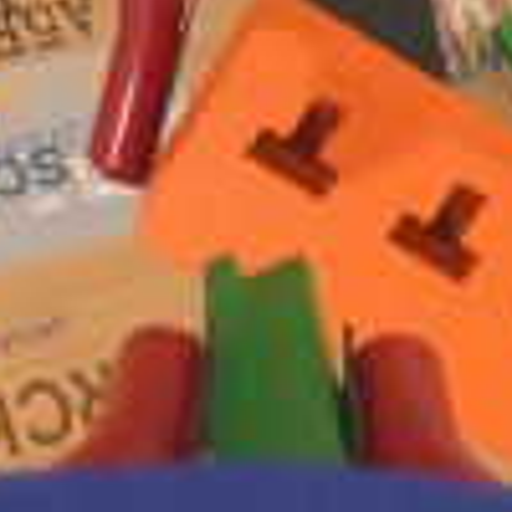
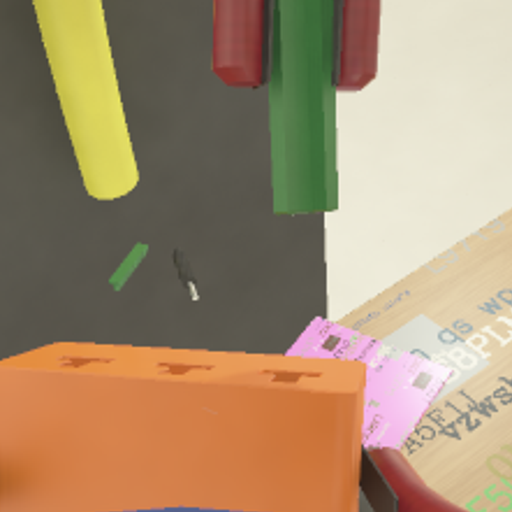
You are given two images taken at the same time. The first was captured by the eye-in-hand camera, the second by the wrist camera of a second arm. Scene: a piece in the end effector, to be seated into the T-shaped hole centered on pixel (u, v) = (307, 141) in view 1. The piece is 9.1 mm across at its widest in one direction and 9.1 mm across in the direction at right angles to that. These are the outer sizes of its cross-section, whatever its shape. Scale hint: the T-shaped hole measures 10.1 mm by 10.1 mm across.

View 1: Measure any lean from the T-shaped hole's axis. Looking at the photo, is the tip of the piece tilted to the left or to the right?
To the left.
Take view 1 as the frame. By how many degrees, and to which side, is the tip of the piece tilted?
4° to the left
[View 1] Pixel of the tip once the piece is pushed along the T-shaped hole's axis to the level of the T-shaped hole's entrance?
[269, 207]
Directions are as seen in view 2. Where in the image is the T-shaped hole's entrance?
[287, 376]
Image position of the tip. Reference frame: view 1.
[265, 282]
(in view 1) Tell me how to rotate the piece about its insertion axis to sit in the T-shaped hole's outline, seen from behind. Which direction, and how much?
Counterclockwise, 34 degrees
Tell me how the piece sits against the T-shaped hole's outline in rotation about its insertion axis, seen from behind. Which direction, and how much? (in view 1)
Clockwise, 34 degrees
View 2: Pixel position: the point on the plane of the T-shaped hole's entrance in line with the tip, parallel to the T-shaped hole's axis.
[292, 366]
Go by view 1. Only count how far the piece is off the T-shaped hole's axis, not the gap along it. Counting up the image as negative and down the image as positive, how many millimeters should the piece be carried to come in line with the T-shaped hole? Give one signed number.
-7.6 mm
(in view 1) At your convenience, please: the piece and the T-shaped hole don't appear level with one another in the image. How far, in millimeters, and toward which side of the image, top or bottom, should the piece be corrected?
Toward the top, 7.6 mm
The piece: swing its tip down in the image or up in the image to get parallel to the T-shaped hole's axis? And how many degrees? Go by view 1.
2° down
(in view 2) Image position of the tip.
[299, 213]
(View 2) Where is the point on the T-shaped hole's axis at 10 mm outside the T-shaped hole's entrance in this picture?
[290, 315]
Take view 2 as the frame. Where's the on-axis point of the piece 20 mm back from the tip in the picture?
[295, 88]
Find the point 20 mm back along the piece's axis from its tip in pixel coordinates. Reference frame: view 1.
[276, 365]
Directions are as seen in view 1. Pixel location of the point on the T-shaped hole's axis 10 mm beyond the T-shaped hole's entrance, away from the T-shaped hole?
[308, 164]
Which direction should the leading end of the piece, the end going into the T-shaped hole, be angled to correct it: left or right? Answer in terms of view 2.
left
